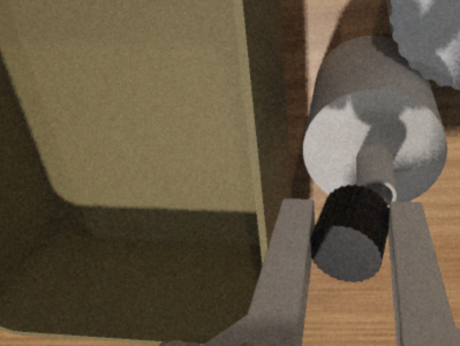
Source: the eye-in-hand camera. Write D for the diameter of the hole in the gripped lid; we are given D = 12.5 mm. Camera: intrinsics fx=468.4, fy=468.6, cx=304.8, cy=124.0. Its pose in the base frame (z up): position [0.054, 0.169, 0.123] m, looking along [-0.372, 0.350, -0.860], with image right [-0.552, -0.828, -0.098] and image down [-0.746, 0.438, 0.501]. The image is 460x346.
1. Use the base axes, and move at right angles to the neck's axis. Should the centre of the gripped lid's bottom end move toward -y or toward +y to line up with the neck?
-y
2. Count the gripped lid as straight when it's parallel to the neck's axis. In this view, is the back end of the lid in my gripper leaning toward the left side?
Yes
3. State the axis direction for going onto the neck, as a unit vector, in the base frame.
[0.00, 0.00, -1.00]
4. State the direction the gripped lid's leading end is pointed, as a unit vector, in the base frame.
[-0.11, -0.16, -0.98]
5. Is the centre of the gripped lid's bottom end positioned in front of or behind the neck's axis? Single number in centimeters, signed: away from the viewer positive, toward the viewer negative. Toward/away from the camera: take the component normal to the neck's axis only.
-0.52
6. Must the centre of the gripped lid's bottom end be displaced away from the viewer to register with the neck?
Yes
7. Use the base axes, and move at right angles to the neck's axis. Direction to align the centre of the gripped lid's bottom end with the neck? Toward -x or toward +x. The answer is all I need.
-x
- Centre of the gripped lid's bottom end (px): (357, 211)
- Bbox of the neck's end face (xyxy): [355, 180, 396, 211]
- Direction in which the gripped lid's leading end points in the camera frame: [0.28, -0.48, 0.83]
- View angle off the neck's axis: 39°
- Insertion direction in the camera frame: [0.10, -0.50, 0.86]
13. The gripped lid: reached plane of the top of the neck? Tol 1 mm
No
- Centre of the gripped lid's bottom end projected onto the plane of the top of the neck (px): (357, 181)
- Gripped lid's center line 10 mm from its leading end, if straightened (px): (357, 239)
